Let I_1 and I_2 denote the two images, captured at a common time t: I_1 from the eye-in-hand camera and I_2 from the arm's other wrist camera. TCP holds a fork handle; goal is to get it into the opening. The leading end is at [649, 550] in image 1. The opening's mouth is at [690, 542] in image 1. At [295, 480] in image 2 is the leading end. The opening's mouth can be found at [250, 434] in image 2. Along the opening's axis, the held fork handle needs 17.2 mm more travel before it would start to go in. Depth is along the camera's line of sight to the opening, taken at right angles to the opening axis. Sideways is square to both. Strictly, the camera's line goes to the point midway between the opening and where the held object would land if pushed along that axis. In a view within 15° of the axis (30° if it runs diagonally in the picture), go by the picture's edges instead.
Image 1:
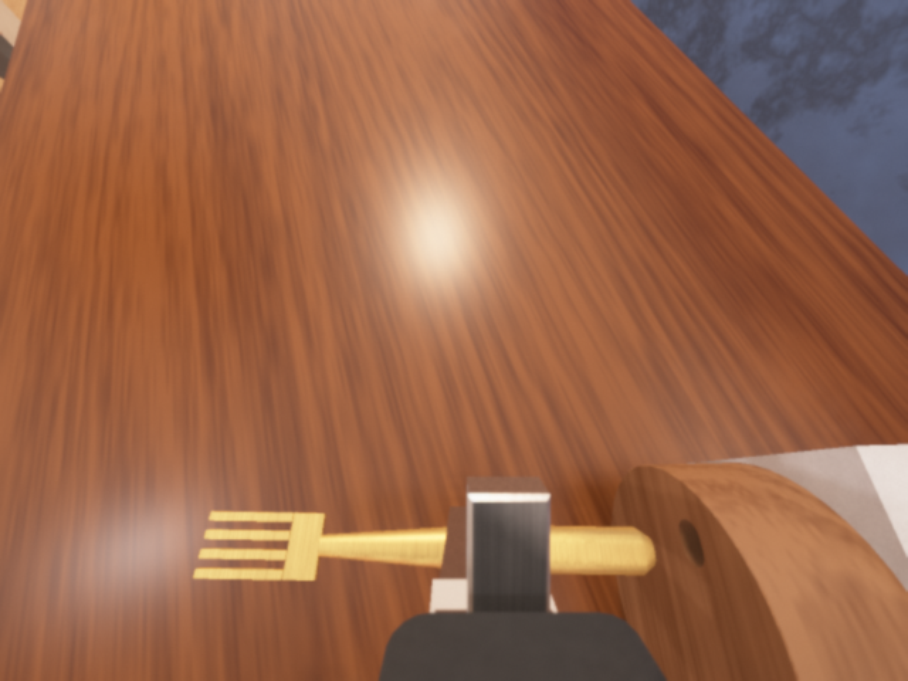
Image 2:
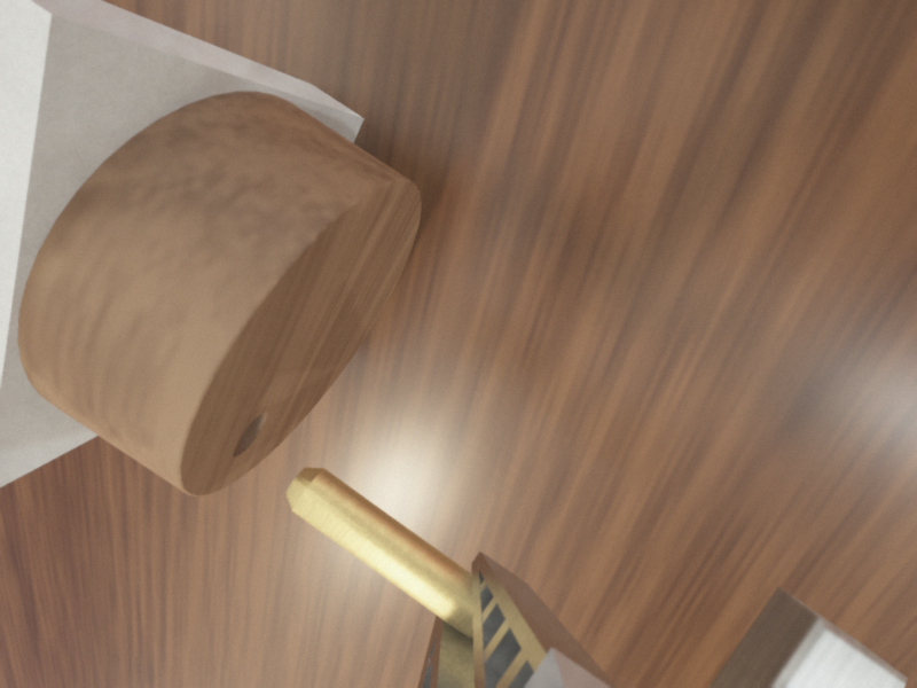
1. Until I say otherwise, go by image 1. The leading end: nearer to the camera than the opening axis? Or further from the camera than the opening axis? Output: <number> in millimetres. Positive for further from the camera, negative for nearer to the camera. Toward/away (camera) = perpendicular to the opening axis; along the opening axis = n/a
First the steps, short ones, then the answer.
Image 1: leading end at [649, 550], opening at [690, 542]
Image 2: leading end at [295, 480], opening at [250, 434]
Let g be the gap along the axis, d the offset away from image 1's camera, and s the offset downward in image 1
s ≈ 2.0 mm
In image 1 it looks 12.3 mm out along the axis: 0.86 g + 0.51 d = 12.3
In image 2 it looks 3.1 mm across the axis (down is positive): -0.82 d - 0.58 s = 3.1
Solving: g = 17.4 mm, d = -5.2 mm
So: -5.2

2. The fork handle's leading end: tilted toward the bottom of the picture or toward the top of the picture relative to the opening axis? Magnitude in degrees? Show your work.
Leading end at [649, 550]
50 mm back along its center line: [496, 548]
If it were straight, that would be at [496, 555]
The difference has a component of 6.9 px toward the top of the picture
At about 3.62 px/mm, that's 6.9 / 3.62 = 1.9 mm
Its back end leans asin(1.9 / 50) = 2° that way, so its leading end points toward the bottom of the picture
So: down, 2°

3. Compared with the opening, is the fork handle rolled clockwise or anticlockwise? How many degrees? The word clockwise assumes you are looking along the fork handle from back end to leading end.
anticlockwise, 1°

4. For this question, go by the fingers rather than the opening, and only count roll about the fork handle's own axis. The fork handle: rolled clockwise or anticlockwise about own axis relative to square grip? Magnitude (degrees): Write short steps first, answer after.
Across its leading end, its midline runs from [647, 536] to [652, 565]
Square in the fingers, that would run from [650, 538] to [649, 563]
So it's rolled about 24° anticlockwise
So: anticlockwise, 24°

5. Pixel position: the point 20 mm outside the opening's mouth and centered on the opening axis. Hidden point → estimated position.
[632, 544]

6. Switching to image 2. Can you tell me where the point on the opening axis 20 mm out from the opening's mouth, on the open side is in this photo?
[314, 476]

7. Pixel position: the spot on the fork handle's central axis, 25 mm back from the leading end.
[376, 538]

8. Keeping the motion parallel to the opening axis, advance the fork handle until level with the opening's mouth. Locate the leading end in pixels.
[238, 442]

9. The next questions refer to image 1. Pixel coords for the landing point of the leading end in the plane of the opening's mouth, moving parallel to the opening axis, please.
[702, 549]
